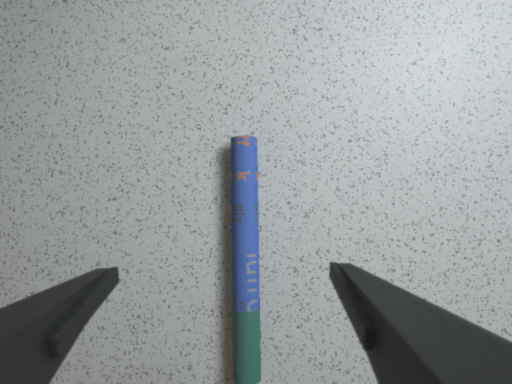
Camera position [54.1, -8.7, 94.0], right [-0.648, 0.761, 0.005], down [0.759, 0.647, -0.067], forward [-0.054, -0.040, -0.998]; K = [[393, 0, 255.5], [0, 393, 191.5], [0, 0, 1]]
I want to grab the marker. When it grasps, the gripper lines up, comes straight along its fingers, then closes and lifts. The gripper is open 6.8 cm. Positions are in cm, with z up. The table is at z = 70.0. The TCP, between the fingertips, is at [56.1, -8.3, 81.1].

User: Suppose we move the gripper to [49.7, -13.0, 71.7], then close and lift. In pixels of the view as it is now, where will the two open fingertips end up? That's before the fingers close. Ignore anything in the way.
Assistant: [187, 113] and [305, 110]

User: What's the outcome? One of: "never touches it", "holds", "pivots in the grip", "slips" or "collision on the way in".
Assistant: never touches it

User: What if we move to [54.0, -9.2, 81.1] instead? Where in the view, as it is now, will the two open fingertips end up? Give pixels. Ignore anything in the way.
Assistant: [139, 208] and [347, 204]

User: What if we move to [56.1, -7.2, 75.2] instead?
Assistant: [179, 271] and [323, 268]

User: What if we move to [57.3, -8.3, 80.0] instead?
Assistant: [106, 297] and [300, 292]

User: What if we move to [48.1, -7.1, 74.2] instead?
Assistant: [288, 149] and [420, 146]

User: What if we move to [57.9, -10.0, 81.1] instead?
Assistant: [44, 284] and [254, 280]

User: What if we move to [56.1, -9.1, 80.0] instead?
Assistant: [113, 255] and [306, 251]

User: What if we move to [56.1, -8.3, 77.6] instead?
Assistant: [148, 261] and [312, 258]
